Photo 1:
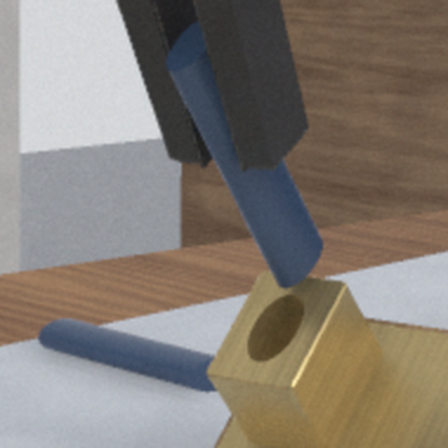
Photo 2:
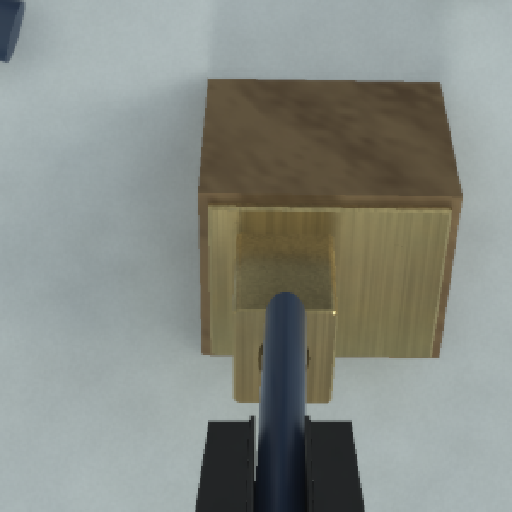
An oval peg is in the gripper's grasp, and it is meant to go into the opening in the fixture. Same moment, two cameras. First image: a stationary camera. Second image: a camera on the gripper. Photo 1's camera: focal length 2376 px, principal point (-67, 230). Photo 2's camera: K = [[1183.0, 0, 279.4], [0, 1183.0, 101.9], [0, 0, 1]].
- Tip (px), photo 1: (299, 261)
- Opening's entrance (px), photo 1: (275, 327)
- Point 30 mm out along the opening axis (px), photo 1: (214, 223)
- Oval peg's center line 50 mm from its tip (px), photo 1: (200, 62)
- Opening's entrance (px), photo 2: (283, 359)
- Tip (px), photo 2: (285, 322)
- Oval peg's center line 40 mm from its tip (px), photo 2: (279, 504)
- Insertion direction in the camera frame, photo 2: [0.00, -0.58, 0.81]
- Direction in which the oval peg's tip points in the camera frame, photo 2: [0.03, -0.52, 0.85]
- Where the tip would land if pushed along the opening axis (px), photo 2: (285, 308)
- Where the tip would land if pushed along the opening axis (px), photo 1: (305, 272)

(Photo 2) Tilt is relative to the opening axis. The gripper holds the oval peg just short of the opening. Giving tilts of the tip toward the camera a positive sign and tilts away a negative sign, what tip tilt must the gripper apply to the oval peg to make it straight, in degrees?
+4°

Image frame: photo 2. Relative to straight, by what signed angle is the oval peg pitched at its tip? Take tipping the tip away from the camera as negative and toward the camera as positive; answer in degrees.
-4°

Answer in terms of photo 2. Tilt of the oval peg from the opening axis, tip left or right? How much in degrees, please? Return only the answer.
Right, 1 deg

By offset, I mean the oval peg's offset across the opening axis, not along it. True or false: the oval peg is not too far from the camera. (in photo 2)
True

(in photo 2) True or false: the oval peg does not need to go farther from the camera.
False
